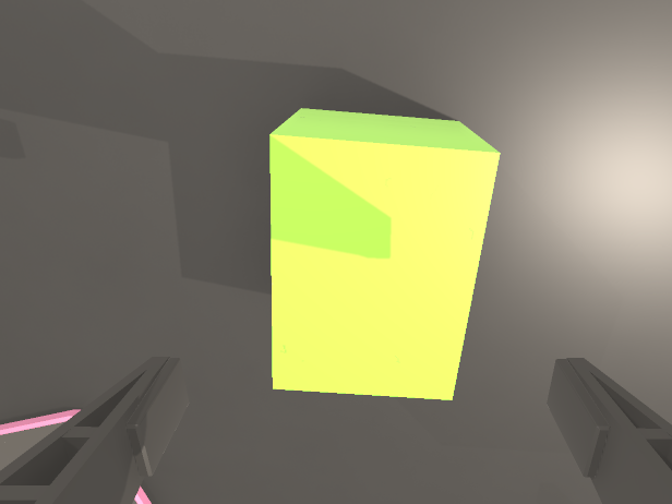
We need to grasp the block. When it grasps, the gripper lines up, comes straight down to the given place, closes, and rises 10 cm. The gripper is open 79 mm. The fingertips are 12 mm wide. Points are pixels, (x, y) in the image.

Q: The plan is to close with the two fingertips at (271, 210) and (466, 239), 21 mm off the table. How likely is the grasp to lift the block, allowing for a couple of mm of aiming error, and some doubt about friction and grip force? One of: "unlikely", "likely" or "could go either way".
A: likely
